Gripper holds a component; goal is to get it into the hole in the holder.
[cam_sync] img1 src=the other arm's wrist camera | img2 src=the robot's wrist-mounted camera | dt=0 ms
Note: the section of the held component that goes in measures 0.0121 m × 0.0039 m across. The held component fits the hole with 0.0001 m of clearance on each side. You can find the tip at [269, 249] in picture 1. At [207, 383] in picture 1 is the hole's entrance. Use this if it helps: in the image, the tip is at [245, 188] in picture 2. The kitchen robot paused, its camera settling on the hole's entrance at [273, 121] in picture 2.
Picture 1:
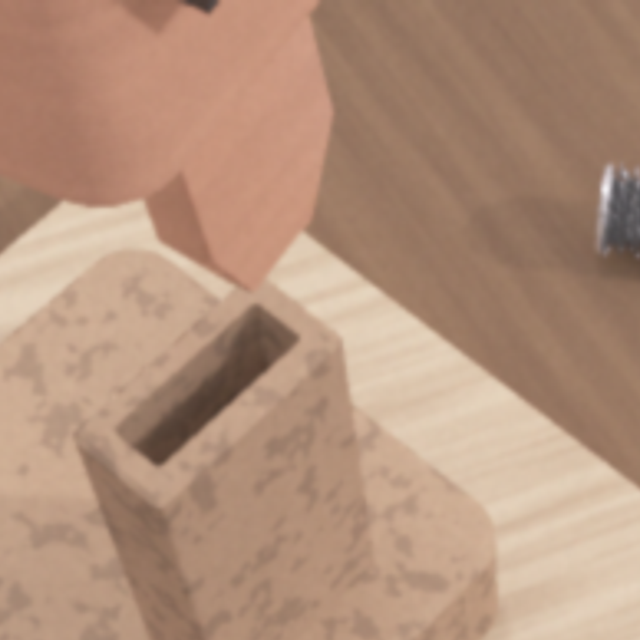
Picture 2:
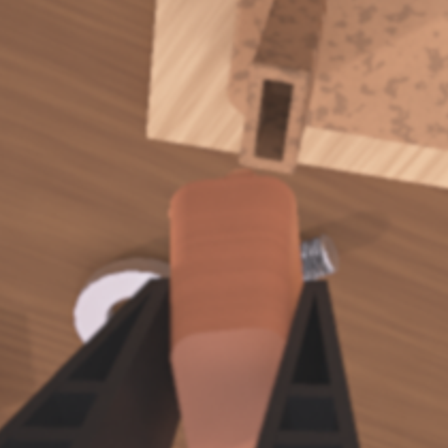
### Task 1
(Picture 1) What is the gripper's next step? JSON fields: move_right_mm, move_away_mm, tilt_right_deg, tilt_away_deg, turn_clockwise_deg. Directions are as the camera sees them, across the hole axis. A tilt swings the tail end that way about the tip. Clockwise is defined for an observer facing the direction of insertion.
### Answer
{"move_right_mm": -5.2, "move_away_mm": -1.6, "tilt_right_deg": 4, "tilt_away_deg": -6, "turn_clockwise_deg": 12}
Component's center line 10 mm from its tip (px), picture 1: [229, 120]
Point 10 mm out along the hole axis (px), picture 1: [182, 285]
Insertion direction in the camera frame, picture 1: [0.00, 0.38, 0.93]
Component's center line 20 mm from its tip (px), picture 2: [242, 285]
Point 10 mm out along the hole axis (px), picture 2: [263, 158]
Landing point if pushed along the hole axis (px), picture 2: [256, 151]
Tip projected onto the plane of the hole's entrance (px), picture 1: [287, 345]

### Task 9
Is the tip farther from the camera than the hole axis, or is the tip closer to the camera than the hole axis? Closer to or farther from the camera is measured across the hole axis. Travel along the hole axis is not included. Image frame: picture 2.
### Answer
Farther
